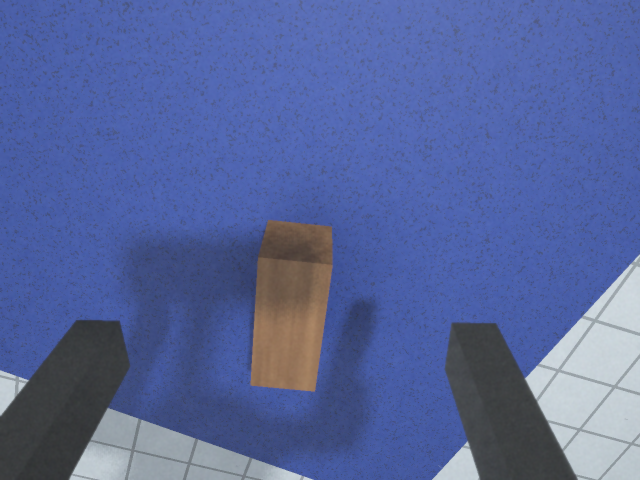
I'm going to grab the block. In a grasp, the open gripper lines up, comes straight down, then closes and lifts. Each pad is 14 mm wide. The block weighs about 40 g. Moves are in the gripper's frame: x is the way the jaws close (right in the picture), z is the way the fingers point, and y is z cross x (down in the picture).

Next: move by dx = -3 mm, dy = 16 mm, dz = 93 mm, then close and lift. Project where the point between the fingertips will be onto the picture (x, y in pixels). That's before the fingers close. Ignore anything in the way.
[296, 236]

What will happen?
It's held firmly, and lifts cleanly.

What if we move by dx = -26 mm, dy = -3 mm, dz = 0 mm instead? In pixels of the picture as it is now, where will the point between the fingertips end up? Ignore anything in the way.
[181, 331]

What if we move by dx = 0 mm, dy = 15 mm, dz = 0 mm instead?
[288, 387]

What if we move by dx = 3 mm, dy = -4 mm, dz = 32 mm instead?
[303, 264]

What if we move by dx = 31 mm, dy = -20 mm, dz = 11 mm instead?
[411, 251]
